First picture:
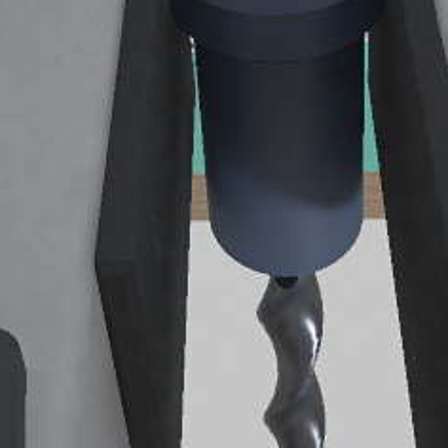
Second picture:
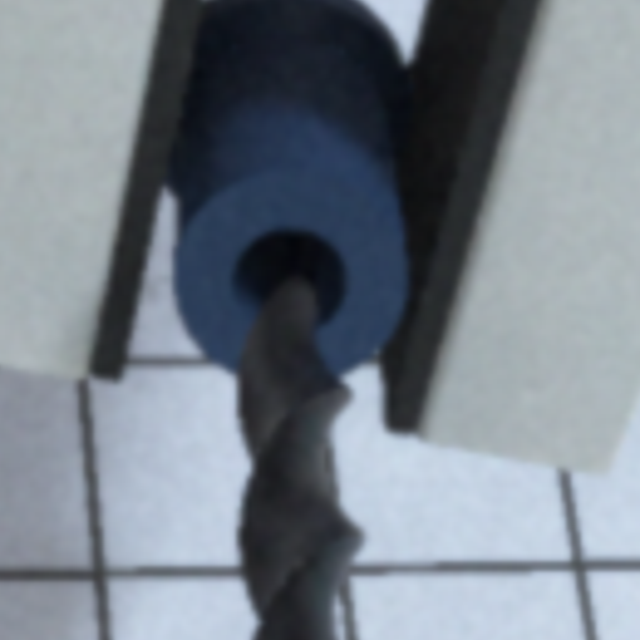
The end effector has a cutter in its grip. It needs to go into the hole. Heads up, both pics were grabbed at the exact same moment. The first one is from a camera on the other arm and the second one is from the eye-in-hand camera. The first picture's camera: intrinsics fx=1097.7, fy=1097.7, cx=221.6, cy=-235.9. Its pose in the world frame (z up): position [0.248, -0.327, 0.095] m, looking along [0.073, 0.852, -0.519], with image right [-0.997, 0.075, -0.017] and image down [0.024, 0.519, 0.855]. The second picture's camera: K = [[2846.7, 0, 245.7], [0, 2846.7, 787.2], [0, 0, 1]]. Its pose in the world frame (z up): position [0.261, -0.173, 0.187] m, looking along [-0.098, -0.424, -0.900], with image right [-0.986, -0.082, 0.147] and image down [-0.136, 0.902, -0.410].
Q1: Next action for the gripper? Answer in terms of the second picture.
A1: It's lined up and straight, so slide it straight in.
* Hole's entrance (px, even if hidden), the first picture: (285, 209)
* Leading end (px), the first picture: (287, 258)
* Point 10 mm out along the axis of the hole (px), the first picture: (289, 306)
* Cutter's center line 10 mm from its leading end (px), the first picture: (291, 350)
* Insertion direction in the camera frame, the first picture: [-0.05, -0.89, -0.45]
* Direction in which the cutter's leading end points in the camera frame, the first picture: [-0.06, -0.89, -0.45]
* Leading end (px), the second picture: (291, 328)
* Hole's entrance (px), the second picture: (289, 282)
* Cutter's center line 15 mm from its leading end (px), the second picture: (299, 489)
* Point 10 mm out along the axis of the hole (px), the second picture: (294, 379)
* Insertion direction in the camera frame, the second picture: [-0.01, -0.55, 0.83]
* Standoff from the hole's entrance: 4.9 mm
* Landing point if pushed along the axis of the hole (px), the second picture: (288, 282)
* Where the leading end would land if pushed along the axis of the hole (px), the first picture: (285, 209)
